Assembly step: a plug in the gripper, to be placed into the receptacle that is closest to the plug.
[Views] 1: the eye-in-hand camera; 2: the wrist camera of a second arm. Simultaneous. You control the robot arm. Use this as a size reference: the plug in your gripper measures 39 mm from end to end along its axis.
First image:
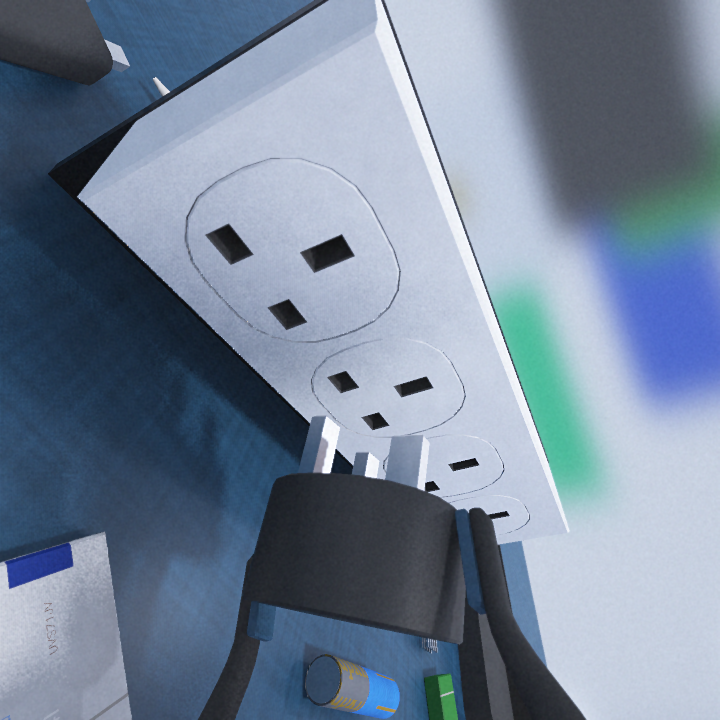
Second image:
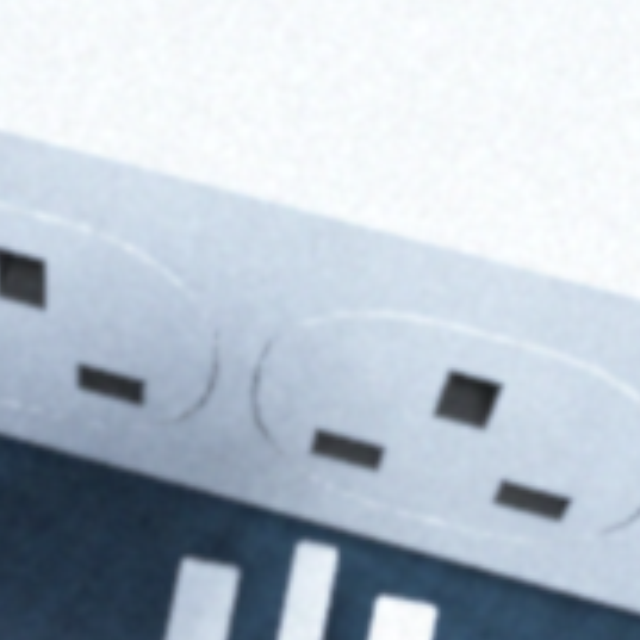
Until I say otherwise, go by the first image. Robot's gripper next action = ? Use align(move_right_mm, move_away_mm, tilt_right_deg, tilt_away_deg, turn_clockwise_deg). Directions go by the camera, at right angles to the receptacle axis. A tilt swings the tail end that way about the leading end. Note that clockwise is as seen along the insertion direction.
align(2.6, 10.9, 12, -10, 1)
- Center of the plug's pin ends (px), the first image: (382, 438)
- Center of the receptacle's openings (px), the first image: (389, 394)
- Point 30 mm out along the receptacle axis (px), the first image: (396, 490)
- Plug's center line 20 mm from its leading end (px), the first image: (368, 522)
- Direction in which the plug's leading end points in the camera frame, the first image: [0.18, -0.85, 0.50]
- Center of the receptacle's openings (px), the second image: (454, 434)
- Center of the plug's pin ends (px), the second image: (312, 566)
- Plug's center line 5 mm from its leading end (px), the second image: (303, 611)
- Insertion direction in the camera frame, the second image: [0.29, -0.86, 0.41]
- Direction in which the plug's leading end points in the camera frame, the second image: [0.20, -0.96, 0.18]
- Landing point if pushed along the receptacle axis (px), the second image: (360, 401)
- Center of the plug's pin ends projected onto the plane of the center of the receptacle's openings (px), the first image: (378, 370)
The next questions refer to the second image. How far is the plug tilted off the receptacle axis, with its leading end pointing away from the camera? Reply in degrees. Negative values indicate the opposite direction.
-15
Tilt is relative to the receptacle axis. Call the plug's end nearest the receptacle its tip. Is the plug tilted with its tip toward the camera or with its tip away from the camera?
It's tilted 15° with its tip toward the camera.
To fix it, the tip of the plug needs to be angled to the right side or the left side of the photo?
It needs to be angled to the right side.
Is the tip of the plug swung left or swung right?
It's swung left.
